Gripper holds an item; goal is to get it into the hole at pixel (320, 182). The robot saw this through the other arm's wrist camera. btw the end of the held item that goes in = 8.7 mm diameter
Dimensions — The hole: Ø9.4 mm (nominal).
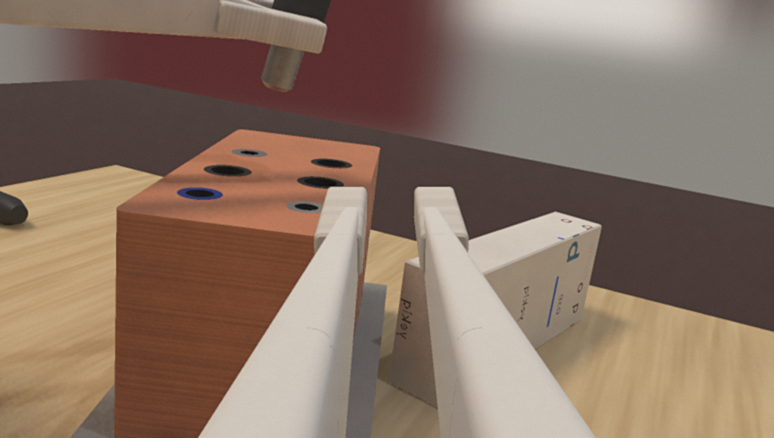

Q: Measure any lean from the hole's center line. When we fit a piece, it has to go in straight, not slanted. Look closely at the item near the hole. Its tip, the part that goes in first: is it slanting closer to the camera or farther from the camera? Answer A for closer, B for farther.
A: B
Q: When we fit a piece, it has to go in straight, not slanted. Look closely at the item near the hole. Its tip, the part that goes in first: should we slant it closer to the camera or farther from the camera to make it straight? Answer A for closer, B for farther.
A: A
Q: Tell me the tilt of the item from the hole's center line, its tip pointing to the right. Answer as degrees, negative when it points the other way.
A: -13
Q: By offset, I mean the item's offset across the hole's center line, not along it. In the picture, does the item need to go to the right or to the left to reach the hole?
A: It needs to go to the right.
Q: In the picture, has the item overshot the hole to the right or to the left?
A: It has overshot to the left.
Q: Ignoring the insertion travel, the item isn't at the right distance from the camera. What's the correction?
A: Bring it closer to the camera.
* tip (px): [275, 87]
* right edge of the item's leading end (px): [286, 91]
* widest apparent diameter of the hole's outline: 34 px
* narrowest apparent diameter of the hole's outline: 8 px
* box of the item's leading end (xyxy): [264, 83, 286, 92]
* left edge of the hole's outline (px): [303, 180]
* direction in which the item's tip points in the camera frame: [-0.35, 0.88, 0.32]
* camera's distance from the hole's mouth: 19.5 cm
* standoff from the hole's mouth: 24 mm
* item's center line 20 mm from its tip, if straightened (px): [281, 10]
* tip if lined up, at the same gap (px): [329, 94]
